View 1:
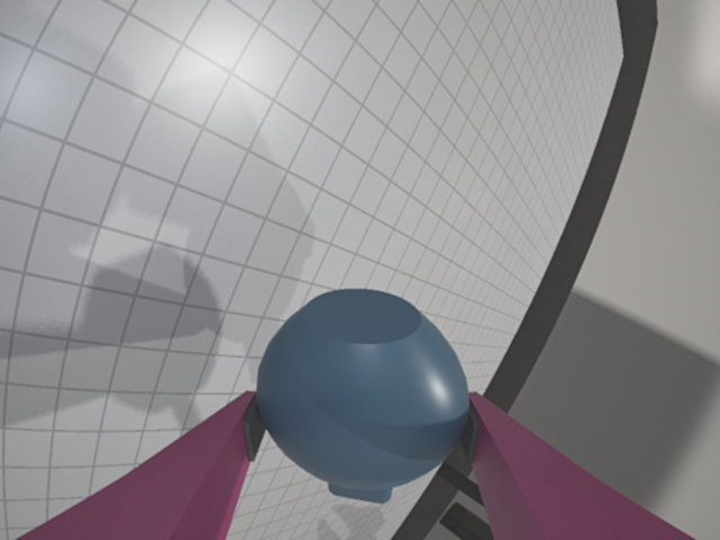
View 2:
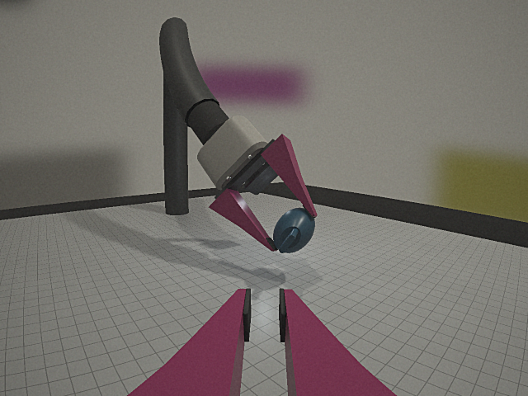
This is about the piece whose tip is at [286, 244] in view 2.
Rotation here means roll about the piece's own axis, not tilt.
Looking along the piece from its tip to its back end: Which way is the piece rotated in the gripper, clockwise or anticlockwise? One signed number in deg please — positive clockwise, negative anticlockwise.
-10.9
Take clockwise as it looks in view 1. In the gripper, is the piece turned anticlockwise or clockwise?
clockwise
